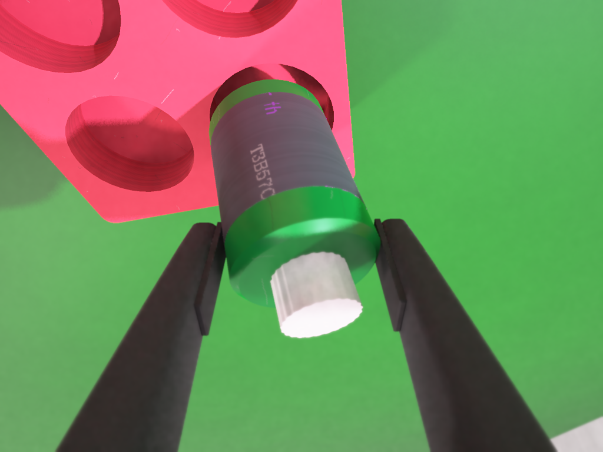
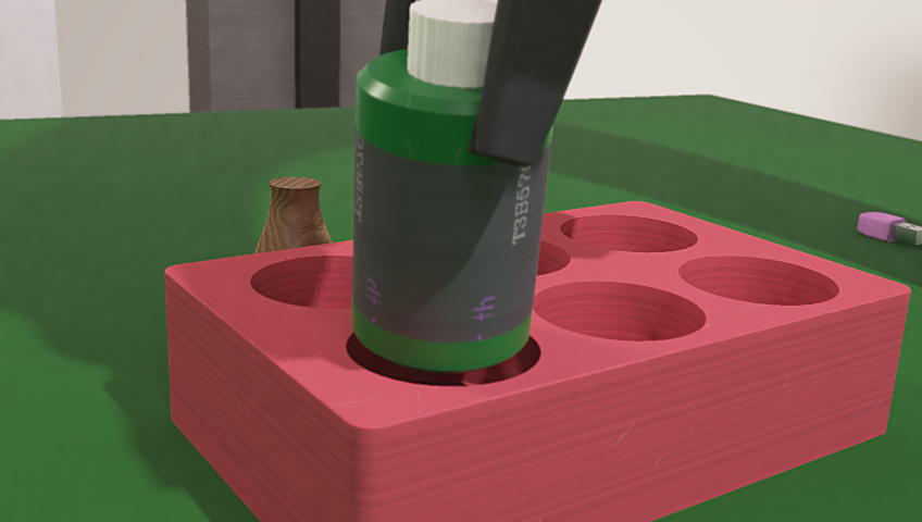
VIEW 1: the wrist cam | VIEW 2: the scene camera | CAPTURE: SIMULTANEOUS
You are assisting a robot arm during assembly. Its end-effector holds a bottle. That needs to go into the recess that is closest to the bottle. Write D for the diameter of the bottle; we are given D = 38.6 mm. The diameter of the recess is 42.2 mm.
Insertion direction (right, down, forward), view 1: [-0.07, -0.76, 0.64]
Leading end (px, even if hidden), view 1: (267,128)
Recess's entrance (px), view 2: (443,346)
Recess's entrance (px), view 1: (272,123)
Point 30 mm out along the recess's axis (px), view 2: (449,211)
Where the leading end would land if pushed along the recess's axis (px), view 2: (440,343)
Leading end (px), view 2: (440,329)
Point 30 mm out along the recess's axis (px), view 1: (275,184)

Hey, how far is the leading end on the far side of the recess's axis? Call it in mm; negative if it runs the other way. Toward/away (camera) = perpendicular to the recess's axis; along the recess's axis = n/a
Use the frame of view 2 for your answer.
2

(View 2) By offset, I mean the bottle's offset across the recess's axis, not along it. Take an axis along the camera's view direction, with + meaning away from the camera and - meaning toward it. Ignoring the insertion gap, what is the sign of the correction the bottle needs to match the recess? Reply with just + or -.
-
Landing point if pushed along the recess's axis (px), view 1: (266,123)
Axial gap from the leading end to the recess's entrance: 3 mm

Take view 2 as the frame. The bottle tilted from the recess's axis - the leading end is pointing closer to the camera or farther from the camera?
Farther

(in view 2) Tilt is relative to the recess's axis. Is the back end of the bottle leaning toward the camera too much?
Yes
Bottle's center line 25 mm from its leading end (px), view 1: (282,181)
